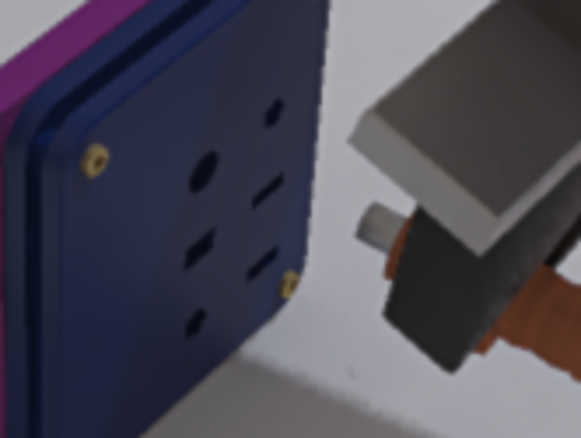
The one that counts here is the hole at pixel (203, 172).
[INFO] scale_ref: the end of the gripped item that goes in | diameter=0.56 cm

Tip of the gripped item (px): [365, 219]
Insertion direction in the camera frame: [-0.78, -0.45, 0.43]
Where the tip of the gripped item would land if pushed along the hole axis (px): [232, 145]
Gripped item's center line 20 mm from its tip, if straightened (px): [493, 290]
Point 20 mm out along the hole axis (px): [325, 240]

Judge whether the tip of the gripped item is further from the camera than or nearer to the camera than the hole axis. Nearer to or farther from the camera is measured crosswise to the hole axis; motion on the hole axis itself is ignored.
Further
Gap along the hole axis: 22.0 mm
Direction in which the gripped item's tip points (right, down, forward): [-0.84, -0.45, 0.31]
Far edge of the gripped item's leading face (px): [370, 222]

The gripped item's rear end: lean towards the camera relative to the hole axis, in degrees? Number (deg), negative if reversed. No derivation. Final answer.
-7.6

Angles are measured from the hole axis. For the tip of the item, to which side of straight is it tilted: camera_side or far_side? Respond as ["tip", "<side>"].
["tip", "camera_side"]
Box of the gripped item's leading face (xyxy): [354, 200, 376, 238]
